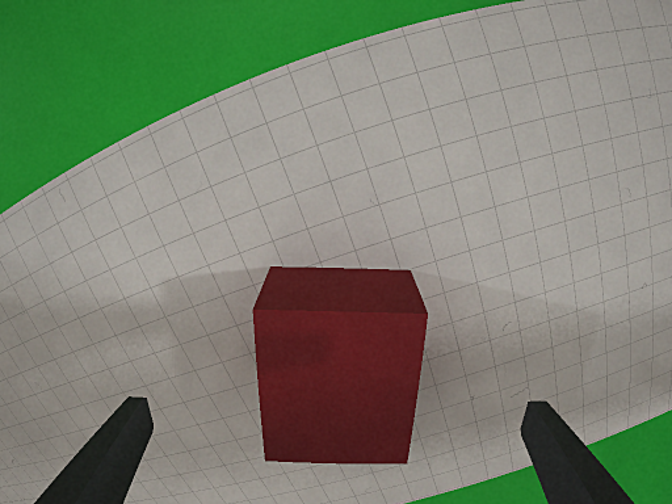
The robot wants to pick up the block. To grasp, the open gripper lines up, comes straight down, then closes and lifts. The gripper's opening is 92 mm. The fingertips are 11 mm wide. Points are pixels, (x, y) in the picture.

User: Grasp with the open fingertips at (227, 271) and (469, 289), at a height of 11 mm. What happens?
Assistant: It's held firmly, and lifts cleanly.
